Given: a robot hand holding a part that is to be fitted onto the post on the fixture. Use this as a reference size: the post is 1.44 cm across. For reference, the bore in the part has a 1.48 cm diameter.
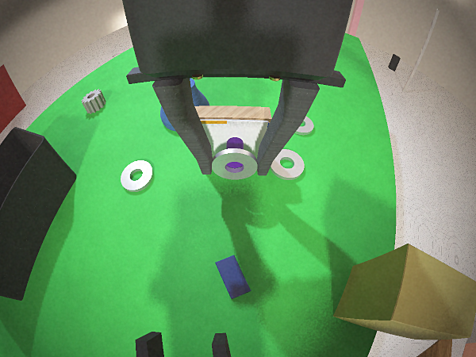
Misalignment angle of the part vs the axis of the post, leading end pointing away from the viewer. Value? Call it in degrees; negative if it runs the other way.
0
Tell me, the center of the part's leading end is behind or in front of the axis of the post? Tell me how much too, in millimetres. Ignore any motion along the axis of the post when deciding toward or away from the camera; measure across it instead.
0 mm
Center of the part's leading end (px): (234, 163)
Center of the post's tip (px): (234, 162)
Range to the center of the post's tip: 15.6 cm
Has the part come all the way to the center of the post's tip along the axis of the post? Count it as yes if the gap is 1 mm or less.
Yes
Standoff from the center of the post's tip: 0 mm
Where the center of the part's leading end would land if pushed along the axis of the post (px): (234, 162)
